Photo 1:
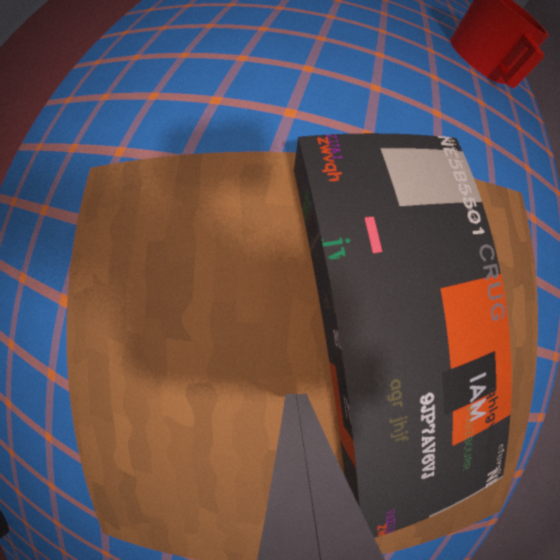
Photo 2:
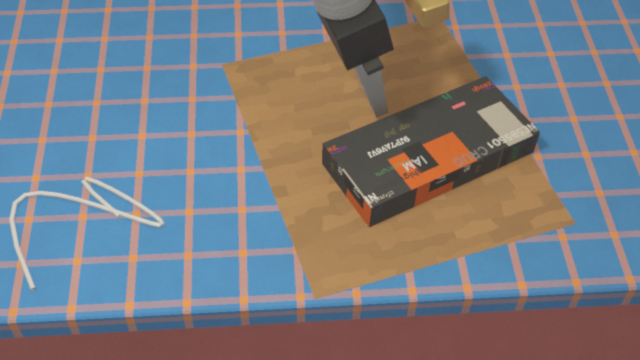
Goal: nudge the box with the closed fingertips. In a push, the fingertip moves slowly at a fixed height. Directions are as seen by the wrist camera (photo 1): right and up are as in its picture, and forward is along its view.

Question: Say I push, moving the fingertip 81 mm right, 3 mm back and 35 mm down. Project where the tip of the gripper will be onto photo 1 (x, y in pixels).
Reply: (440, 446)

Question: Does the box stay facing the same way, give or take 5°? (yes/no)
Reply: no

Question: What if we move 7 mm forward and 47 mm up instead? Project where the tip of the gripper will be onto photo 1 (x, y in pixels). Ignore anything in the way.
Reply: (295, 300)

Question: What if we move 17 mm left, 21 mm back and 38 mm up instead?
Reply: (249, 329)

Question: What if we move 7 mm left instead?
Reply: (279, 404)
